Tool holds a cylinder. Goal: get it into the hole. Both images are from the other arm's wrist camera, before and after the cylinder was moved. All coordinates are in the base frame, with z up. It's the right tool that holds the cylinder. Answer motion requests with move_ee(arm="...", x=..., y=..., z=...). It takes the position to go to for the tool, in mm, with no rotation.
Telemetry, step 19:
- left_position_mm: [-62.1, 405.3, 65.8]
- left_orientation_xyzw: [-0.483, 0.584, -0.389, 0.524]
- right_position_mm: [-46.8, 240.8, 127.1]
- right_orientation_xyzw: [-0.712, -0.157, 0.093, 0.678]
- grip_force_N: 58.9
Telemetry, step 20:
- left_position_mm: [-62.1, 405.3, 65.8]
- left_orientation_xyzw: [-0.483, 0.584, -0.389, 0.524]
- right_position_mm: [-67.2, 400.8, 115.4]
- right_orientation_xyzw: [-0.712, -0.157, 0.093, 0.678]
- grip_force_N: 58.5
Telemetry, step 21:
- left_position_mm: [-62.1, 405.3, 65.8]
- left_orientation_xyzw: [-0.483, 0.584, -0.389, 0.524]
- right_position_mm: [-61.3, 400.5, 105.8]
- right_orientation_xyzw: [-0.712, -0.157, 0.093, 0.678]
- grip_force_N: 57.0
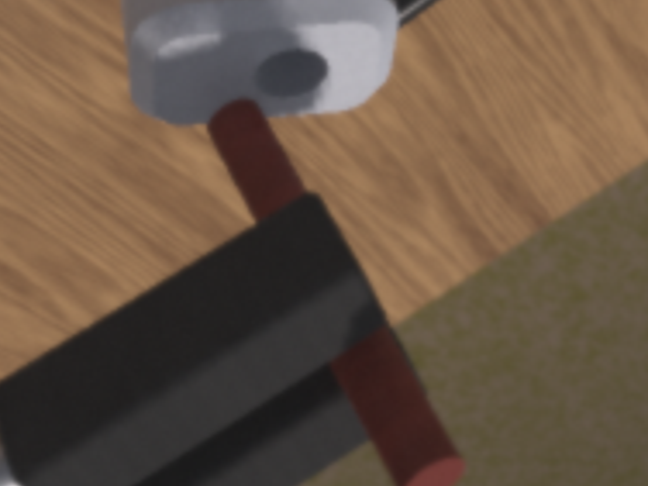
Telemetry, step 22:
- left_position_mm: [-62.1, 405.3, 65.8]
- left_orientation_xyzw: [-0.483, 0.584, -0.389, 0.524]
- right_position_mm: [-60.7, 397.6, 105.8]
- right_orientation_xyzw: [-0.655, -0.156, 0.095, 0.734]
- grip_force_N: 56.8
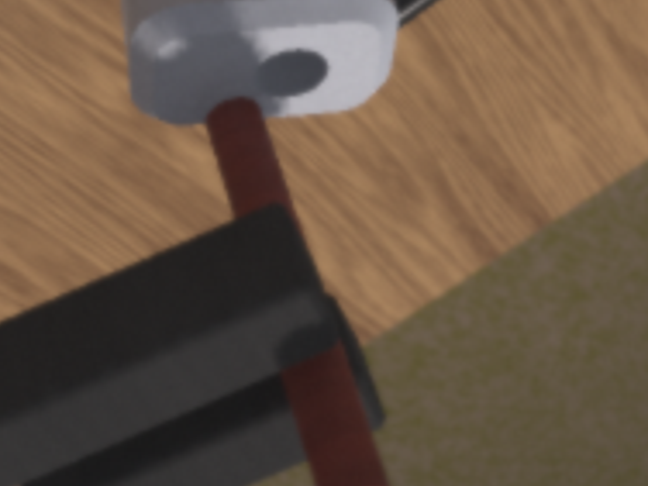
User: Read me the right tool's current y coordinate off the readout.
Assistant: 397.6

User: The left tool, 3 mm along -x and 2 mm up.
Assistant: move_ee(arm="left", x=-65.1, y=405.3, z=67.8)

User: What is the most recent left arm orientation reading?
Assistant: [-0.483, 0.584, -0.389, 0.524]

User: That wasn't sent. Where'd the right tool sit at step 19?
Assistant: [-46.8, 240.8, 127.1]
